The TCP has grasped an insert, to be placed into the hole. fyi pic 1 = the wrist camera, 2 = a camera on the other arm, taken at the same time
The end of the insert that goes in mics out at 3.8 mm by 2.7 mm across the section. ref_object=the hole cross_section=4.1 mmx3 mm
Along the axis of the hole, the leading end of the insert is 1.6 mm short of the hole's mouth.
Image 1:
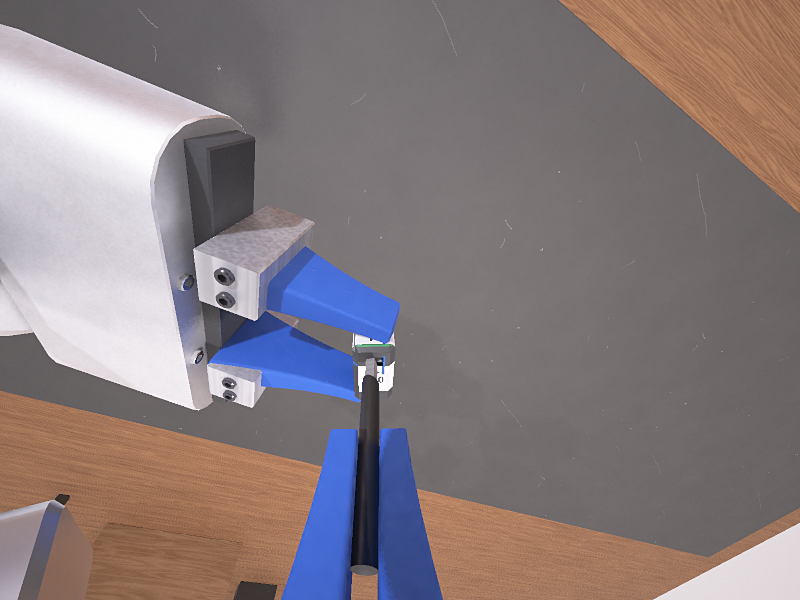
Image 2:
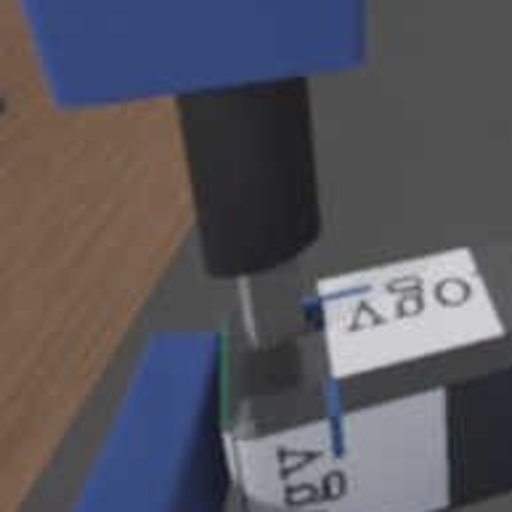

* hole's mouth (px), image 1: (378, 362)
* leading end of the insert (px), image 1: (371, 362)
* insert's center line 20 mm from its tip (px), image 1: (369, 421)
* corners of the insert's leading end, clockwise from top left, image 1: (365, 359), (374, 357), (377, 365), (369, 366)
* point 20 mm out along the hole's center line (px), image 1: (381, 419)
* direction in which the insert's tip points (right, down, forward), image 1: [-0.05, -0.60, 0.80]
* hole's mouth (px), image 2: (299, 318)
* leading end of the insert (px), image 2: (275, 329)
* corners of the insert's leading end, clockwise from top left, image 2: (245, 328), (292, 306), (306, 330), (257, 353)
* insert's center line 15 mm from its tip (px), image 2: (254, 170)
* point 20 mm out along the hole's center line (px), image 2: (272, 103)
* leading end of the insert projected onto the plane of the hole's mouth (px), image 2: (278, 345)
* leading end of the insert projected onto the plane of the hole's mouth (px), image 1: (371, 358)
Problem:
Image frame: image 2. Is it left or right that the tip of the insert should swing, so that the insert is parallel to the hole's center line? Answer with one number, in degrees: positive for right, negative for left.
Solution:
0.4
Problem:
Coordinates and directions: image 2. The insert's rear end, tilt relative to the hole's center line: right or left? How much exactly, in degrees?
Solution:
0.4° right
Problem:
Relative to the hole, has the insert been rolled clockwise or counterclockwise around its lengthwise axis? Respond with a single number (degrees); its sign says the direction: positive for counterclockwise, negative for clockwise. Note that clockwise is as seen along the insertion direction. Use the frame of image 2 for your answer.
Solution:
16.6
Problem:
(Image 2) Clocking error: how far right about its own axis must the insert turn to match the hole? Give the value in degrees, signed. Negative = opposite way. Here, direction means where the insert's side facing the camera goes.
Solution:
-16.6
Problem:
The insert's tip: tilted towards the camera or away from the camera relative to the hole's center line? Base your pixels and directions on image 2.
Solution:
away
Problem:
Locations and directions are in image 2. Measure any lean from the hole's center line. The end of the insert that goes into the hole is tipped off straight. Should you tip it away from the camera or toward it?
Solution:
toward
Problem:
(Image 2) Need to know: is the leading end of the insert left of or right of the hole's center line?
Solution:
left
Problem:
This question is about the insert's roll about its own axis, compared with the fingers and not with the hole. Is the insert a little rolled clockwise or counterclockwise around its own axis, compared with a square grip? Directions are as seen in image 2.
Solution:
counterclockwise
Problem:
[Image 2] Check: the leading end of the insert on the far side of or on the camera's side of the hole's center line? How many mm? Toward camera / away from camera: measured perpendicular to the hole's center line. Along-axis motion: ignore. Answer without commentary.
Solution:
2 mm to the camera's side
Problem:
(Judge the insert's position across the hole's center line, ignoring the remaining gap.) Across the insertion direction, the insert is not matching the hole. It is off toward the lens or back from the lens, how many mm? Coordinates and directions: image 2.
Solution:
Toward the lens, 2 mm.
